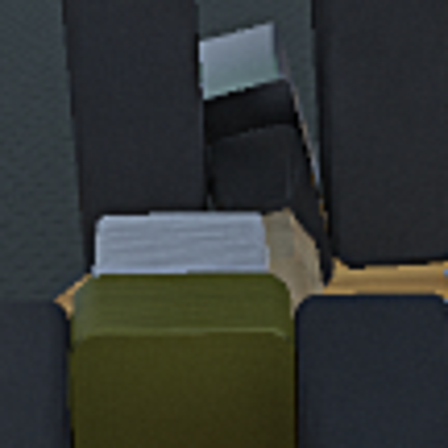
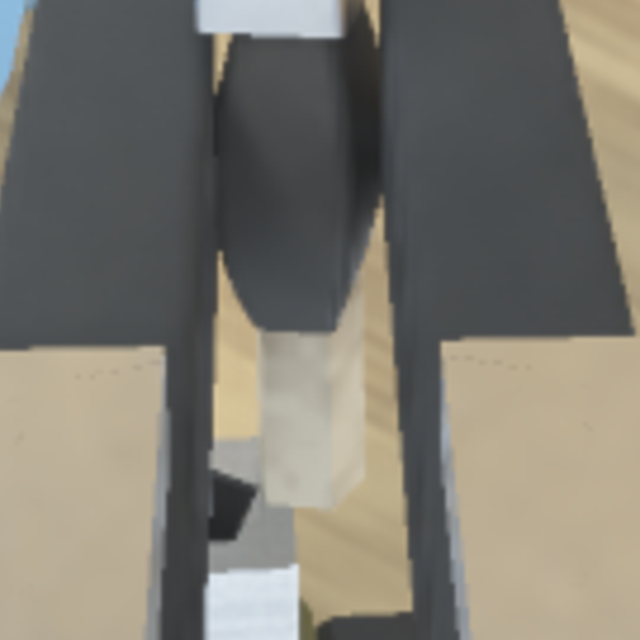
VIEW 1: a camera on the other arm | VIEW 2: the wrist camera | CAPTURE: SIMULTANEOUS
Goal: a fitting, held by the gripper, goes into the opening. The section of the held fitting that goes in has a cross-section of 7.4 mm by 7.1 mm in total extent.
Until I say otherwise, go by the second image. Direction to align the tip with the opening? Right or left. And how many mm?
Left, 8 mm

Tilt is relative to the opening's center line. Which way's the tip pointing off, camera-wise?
Toward the camera.

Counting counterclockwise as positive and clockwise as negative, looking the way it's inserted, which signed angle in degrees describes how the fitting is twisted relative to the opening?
-14°

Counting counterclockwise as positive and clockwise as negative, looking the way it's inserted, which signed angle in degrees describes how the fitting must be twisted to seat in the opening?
14°

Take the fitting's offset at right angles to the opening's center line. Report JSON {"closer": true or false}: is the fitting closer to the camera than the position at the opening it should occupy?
{"closer": false}

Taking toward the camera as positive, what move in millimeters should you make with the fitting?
1 mm

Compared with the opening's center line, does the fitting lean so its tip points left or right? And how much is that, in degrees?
0°

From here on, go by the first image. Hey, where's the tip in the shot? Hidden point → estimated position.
[278, 295]

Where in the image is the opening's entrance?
[182, 292]

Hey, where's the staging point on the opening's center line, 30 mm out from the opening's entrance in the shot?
[179, 154]

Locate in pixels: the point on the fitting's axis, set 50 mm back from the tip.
[260, 142]

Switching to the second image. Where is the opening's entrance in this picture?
[189, 504]

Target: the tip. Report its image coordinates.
[308, 484]

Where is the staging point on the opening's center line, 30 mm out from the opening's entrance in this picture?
[174, 109]

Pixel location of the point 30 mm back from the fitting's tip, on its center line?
[298, 64]

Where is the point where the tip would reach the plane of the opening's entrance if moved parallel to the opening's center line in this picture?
[308, 492]

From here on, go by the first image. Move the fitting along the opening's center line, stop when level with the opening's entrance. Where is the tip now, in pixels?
[279, 298]
